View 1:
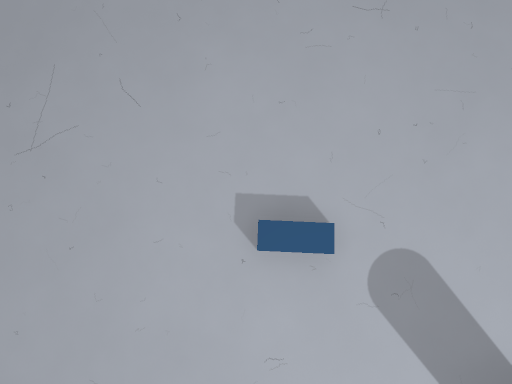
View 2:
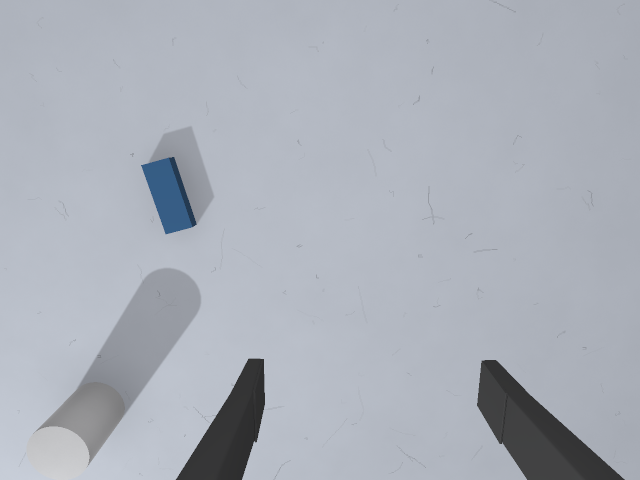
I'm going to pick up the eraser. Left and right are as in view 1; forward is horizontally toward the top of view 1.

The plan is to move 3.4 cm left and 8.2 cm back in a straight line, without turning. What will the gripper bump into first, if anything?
Nothing
